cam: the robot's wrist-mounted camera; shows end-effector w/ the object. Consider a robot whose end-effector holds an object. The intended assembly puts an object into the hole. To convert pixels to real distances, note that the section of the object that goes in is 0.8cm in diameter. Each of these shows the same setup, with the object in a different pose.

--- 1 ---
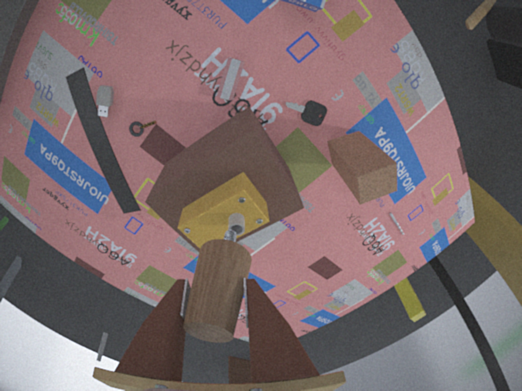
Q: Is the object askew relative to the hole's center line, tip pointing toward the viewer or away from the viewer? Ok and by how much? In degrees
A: 0.7° toward

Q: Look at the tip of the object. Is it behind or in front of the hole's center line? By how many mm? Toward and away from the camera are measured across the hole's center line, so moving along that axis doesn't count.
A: 2 mm behind

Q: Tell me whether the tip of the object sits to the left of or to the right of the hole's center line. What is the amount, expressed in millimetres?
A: 4 mm left

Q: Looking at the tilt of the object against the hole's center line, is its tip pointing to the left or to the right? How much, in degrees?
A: 8.8° right
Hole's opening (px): [236, 229]

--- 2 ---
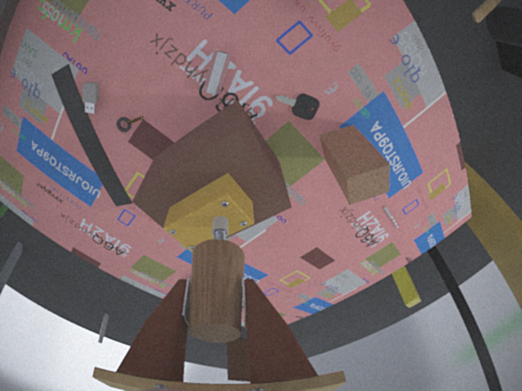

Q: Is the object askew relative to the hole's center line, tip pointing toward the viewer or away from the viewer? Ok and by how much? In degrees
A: 5.0° away

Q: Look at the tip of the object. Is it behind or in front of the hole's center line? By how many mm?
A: 0 mm

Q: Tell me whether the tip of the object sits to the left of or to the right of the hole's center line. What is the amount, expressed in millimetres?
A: 0 mm

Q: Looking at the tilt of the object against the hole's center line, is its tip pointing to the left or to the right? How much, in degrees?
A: 0.5° right
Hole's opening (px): [220, 233]

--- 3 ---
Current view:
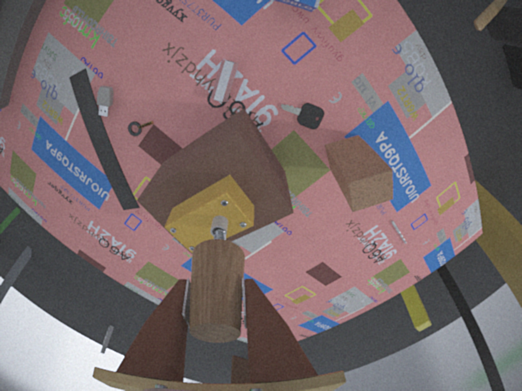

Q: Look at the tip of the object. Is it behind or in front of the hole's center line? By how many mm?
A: 0 mm

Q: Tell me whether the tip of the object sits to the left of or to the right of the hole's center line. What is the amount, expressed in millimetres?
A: 1 mm right

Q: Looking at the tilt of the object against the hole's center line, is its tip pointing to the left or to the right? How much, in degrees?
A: 3.9° left
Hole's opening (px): [218, 232]

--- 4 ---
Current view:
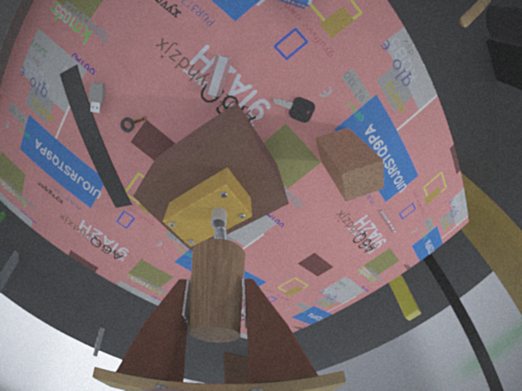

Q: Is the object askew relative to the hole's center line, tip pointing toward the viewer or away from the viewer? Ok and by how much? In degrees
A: 3.2° toward

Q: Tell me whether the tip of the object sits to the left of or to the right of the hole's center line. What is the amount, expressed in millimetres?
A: 2 mm right

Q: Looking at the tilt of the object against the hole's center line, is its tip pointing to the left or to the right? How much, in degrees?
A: 0.3° right
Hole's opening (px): [218, 223]

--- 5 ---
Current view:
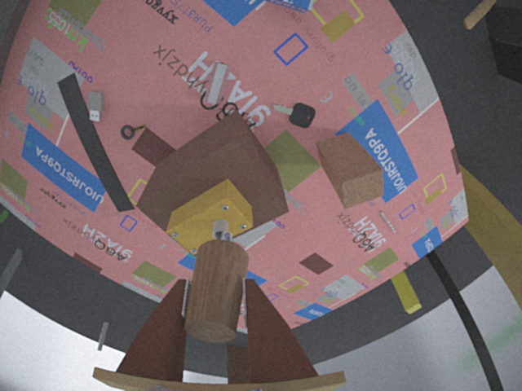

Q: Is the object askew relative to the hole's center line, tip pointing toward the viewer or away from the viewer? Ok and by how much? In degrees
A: 4.5° away

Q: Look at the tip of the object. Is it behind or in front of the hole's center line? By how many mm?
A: 6 mm in front

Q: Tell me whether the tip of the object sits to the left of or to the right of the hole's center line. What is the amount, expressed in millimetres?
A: 4 mm right

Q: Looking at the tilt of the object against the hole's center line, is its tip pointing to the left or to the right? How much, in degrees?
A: 6.1° right
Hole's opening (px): [220, 235]

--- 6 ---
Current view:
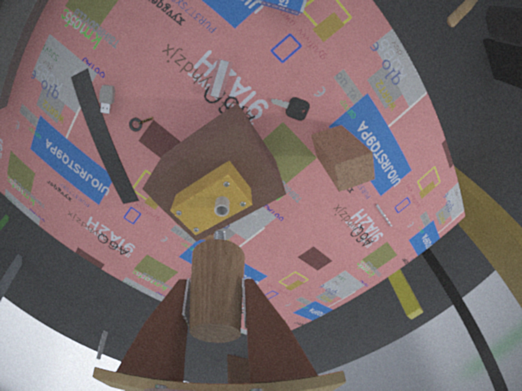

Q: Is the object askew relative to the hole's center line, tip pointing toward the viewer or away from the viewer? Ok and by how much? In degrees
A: 0.0°

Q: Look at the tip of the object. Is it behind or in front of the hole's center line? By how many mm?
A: 0 mm

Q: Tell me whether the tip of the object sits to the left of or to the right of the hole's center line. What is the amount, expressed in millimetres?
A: 0 mm

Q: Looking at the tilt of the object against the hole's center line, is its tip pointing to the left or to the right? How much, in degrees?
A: 0.0°
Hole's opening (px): [221, 210]

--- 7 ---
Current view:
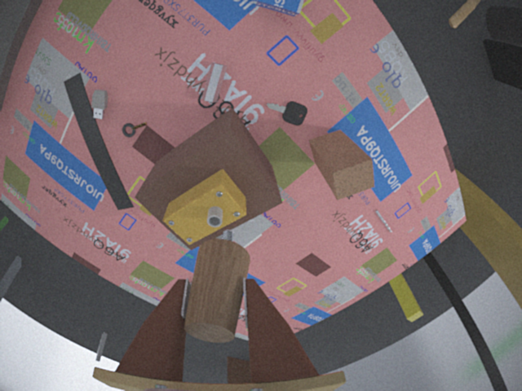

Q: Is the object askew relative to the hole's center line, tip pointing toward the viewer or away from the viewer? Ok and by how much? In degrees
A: 1.4° toward

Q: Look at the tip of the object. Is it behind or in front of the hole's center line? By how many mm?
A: 4 mm in front

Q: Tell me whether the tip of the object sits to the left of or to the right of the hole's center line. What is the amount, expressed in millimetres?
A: 11 mm right

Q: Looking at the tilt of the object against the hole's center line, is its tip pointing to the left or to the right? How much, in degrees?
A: 7.0° right
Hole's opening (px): [214, 221]
